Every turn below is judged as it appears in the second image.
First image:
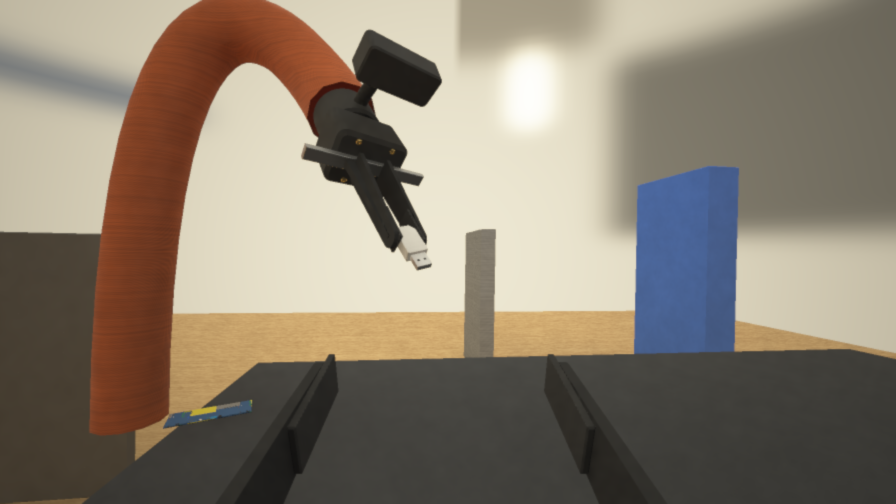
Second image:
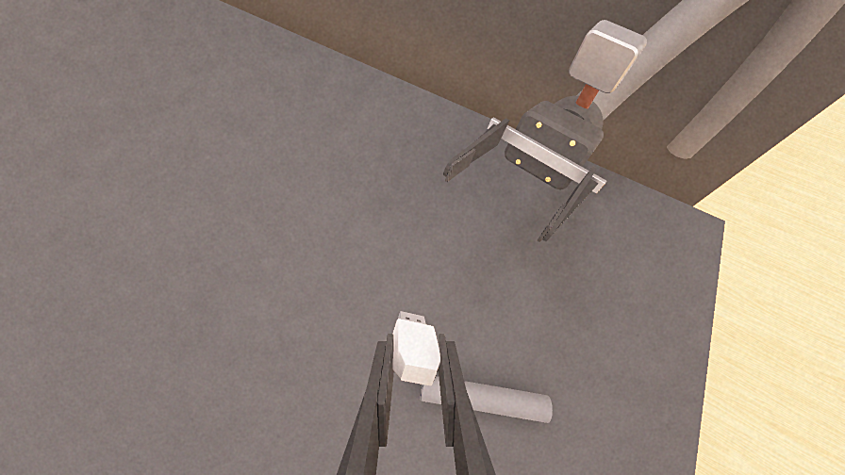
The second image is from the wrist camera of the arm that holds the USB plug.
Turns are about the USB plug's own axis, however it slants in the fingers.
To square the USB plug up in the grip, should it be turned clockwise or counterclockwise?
counterclockwise
